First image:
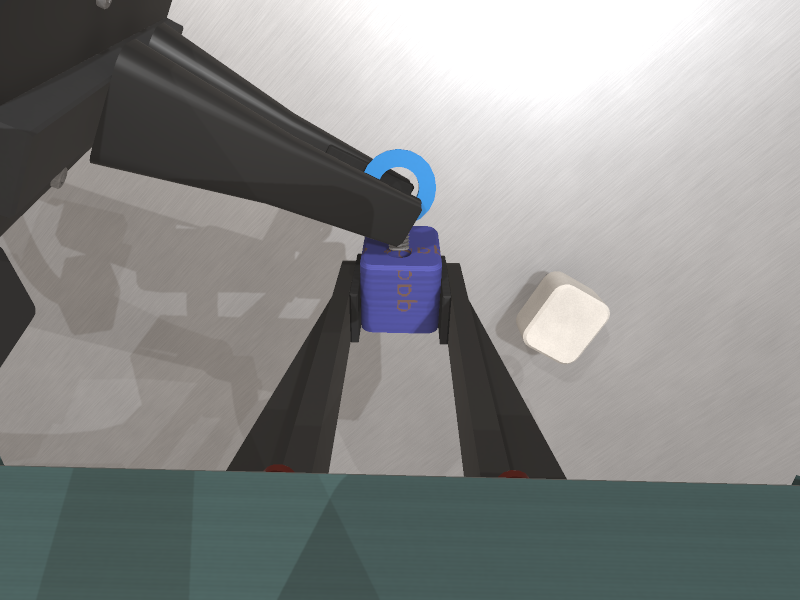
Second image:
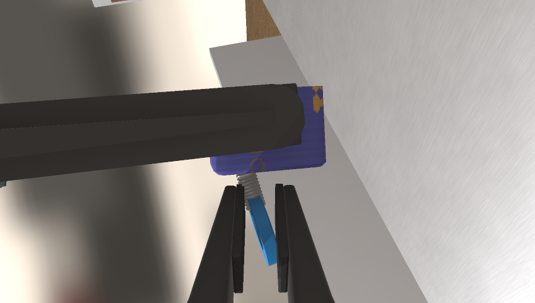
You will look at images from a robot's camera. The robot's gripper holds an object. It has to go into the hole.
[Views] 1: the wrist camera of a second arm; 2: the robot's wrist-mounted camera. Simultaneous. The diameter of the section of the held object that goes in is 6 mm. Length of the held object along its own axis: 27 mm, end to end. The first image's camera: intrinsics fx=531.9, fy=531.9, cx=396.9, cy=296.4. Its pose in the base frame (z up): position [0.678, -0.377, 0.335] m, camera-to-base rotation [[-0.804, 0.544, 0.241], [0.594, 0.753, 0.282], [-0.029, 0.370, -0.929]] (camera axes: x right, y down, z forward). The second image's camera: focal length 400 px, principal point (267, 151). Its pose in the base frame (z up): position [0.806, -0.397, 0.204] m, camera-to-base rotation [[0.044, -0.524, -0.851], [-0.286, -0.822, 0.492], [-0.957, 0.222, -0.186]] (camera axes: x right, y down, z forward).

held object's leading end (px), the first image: (398, 248)
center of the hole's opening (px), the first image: (399, 252)
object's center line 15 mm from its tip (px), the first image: (398, 195)
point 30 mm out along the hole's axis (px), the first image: (401, 146)
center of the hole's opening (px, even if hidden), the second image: (245, 168)
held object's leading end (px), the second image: (245, 172)
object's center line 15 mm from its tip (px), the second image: (260, 222)
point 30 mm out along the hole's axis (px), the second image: (252, 271)
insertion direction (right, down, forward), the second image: [-0.06, -0.99, -0.10]
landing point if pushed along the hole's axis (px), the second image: (245, 168)
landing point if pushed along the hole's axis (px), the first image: (398, 252)
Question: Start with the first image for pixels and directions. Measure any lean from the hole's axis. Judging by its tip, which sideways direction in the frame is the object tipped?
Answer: Right
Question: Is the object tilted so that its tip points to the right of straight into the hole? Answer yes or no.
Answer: yes
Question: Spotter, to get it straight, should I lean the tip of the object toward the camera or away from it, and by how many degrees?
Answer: Away from the camera, 13°
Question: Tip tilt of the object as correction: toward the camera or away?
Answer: As correction, the tip should be tilted 13° away from the camera.
